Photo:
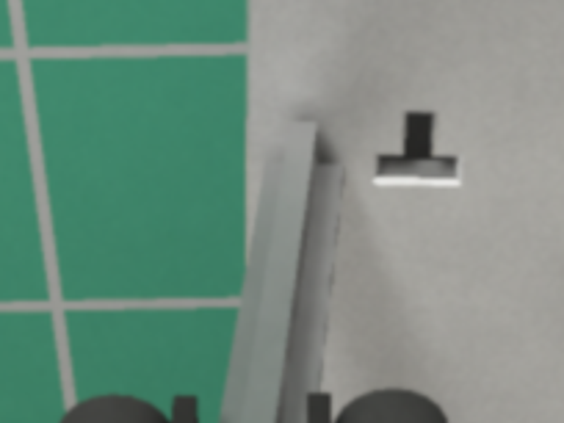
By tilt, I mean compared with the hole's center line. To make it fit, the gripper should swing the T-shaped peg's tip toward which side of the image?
Left
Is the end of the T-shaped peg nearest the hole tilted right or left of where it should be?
right
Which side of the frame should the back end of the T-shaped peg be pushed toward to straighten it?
Right
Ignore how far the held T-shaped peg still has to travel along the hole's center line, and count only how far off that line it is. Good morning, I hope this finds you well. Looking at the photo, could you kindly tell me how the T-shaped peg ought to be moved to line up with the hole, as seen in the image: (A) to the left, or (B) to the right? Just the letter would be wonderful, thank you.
B
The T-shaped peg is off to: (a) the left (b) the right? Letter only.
a
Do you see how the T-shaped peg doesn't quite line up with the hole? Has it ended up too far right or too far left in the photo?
It's ended up too far left.
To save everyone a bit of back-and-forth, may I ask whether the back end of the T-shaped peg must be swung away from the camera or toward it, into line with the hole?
Toward
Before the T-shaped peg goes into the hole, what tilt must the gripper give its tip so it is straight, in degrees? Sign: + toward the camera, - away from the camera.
-3°
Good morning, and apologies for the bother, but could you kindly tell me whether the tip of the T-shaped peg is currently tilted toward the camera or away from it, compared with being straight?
Toward
